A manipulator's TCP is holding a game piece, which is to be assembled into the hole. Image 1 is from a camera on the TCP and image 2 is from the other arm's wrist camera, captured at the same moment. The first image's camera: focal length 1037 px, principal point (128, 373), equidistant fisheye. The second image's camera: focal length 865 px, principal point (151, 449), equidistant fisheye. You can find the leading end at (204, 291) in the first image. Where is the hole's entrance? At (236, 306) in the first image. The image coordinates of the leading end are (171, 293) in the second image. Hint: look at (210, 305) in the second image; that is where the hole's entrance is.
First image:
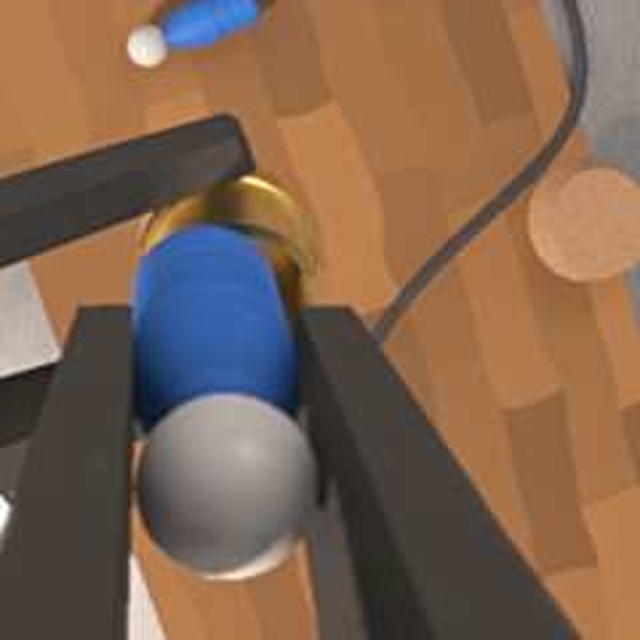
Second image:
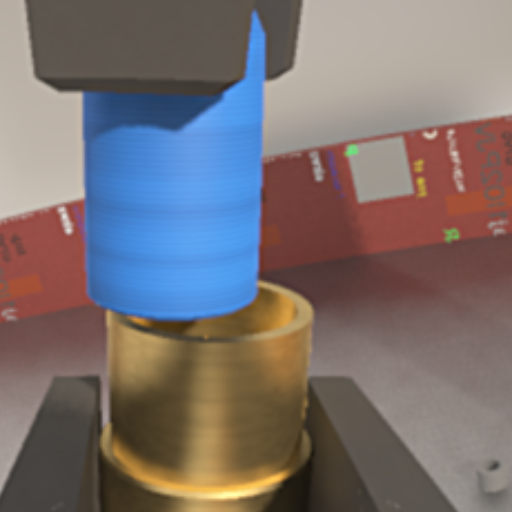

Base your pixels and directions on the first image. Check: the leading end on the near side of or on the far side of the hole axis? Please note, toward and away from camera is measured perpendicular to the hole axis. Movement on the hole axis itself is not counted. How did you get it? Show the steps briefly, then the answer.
The first image: leading end at (204, 291), hole at (236, 306)
The second image: leading end at (171, 293), hole at (210, 305)
Let g be the gap along the axis, d the offset away from the first image's camera, and s the offset to the right in the first image
s ≈ -3.8 mm
In the first image it looks -2.6 mm out along the axis: 0.39 g + 0.92 d + 0.03 s = -2.6
In the second image it looks 1.2 mm out along the axis: 0.95 g - 0.03 d + 0.32 s = 1.2
Solving: g = 2.4 mm, d = -3.7 mm
Answer: near side

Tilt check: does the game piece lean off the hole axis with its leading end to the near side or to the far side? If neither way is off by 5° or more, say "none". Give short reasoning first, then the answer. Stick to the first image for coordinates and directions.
If it were straight, the game piece would be seen about 22° from end-on
It's seen about 22° from end-on
Its rear end leans 22 - 22 = 0°
Answer: none
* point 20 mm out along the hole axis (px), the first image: (249, 376)
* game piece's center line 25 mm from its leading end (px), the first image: (214, 382)
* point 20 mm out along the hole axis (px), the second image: (214, 122)
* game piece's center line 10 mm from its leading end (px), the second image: (172, 199)
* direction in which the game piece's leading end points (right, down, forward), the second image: [0.00, 0.88, 0.48]
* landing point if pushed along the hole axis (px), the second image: (171, 314)
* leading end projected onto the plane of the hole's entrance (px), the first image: (203, 284)
